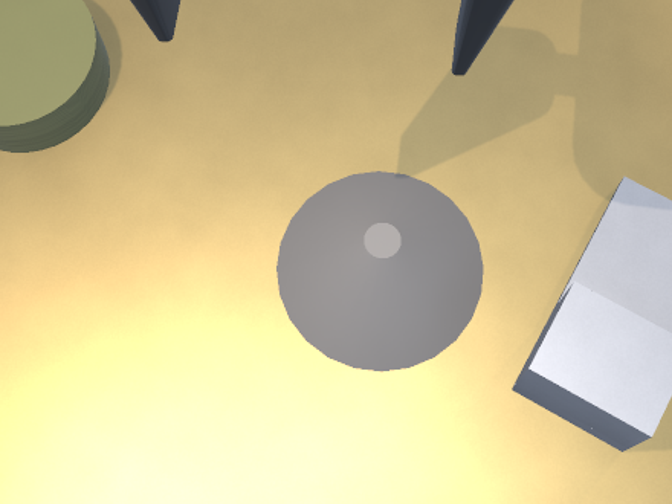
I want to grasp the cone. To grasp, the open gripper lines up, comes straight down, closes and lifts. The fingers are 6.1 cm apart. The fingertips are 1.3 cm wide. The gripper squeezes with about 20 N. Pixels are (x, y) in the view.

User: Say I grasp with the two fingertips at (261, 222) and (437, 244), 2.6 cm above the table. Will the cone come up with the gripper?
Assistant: No
